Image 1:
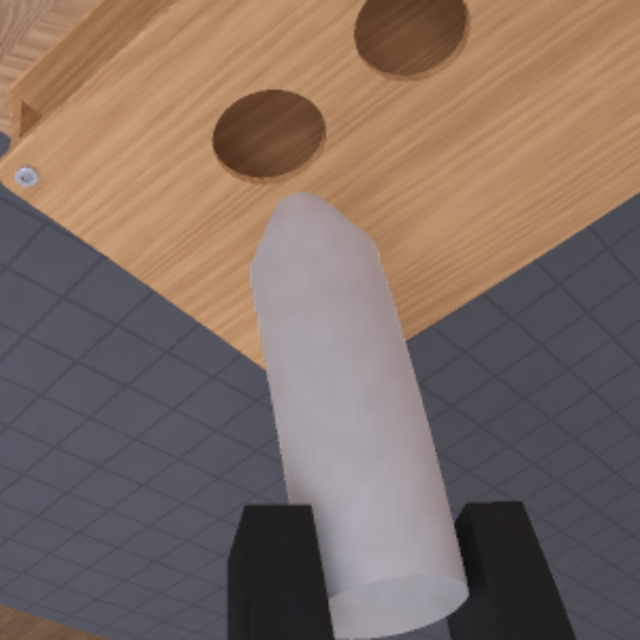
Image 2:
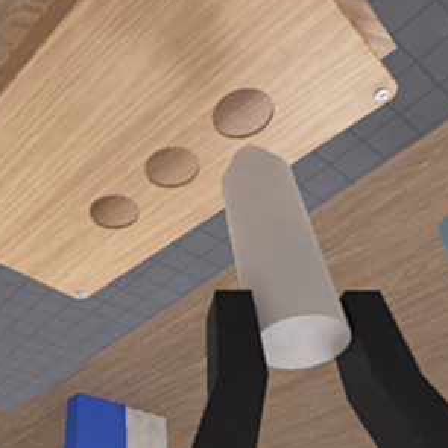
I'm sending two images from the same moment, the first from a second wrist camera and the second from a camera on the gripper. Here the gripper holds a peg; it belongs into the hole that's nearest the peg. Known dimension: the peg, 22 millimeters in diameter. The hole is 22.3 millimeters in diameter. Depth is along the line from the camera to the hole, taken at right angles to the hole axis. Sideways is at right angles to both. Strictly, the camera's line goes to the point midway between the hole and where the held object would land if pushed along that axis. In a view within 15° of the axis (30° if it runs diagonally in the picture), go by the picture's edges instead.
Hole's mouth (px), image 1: [270, 138]
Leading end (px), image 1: [300, 212]
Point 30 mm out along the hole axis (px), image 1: [298, 238]
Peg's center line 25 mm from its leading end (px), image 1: [328, 323]
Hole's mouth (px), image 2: [242, 114]
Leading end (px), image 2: [248, 156]
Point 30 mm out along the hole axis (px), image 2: [257, 172]
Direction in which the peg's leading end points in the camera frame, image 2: [0.00, -0.72, 0.70]
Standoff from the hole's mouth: 2.28 cm
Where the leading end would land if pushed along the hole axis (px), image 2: [238, 114]
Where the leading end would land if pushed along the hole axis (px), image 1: [278, 139]
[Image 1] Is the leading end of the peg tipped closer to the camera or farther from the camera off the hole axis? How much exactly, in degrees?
6° closer
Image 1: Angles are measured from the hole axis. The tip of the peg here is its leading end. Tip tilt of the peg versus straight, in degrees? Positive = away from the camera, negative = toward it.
-6°
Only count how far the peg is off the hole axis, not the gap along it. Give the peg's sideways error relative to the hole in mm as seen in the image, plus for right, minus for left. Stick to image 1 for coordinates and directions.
+1.5 mm
